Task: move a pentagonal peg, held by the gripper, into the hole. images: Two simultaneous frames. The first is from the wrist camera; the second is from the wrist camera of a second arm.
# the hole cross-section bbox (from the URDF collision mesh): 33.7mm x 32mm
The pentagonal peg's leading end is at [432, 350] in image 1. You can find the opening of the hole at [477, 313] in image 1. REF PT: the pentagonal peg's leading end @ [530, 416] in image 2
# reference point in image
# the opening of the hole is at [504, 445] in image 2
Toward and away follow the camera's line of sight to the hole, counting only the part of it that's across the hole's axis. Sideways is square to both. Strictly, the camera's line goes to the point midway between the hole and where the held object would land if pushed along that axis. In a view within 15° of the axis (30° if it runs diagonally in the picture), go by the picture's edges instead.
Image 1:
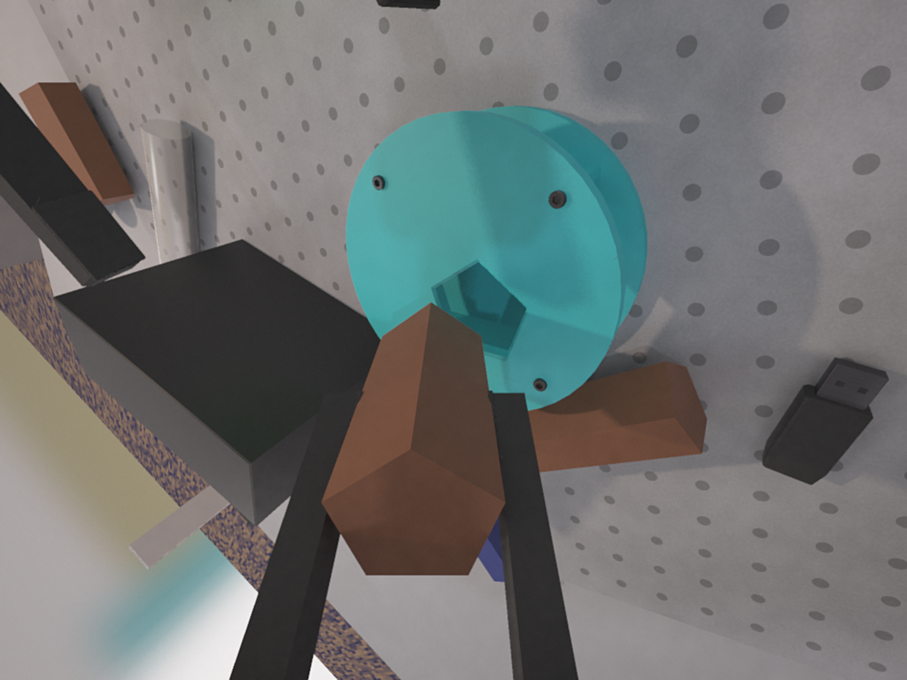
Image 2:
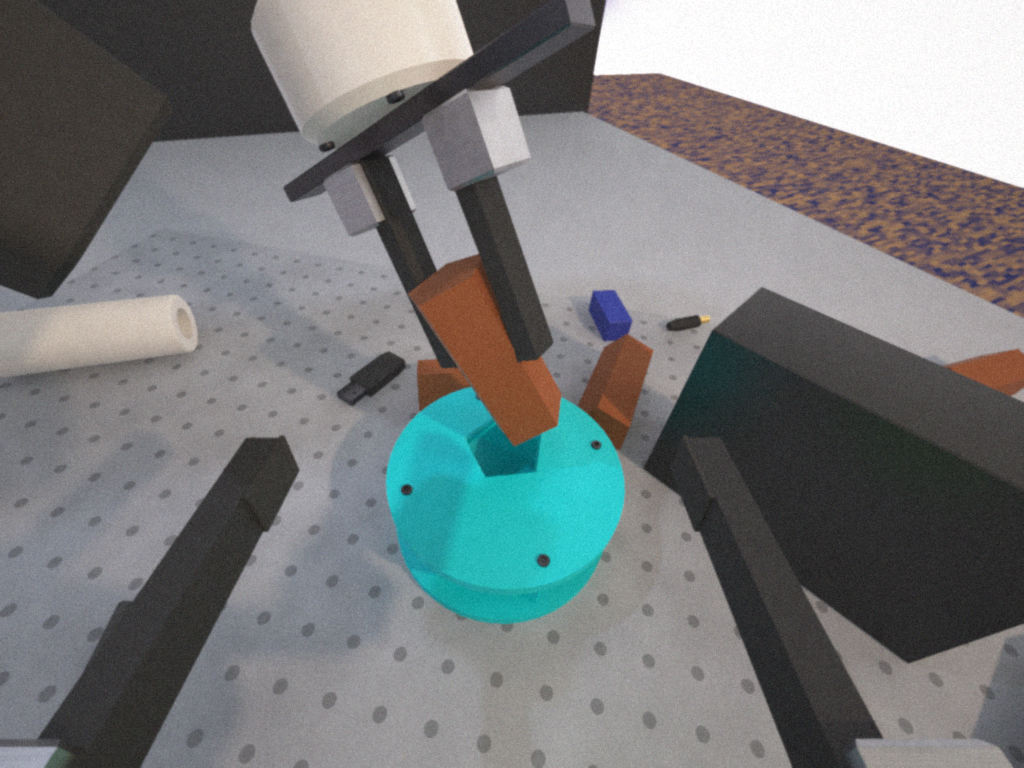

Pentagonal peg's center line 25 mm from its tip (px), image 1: [427, 392]
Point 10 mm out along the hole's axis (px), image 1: [461, 326]
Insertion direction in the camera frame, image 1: [0.52, -0.44, 0.73]
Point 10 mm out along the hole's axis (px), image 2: [506, 431]
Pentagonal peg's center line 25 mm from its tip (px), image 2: [503, 372]
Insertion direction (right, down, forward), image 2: [-0.07, 0.70, 0.71]
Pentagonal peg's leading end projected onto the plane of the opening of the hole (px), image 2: [527, 440]
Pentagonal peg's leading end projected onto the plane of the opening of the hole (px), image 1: [458, 328]
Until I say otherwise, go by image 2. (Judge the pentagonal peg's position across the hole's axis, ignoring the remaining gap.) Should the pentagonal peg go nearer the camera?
Yes
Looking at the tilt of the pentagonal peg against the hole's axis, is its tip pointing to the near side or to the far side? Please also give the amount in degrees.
6° to the near side
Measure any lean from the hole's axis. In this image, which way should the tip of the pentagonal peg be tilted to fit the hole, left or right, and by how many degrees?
Left, 31 degrees
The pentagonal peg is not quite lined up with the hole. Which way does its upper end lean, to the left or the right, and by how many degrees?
To the left, 31°
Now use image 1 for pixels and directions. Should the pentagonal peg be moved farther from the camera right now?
No
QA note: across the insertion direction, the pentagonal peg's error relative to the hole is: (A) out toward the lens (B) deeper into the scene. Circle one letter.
B
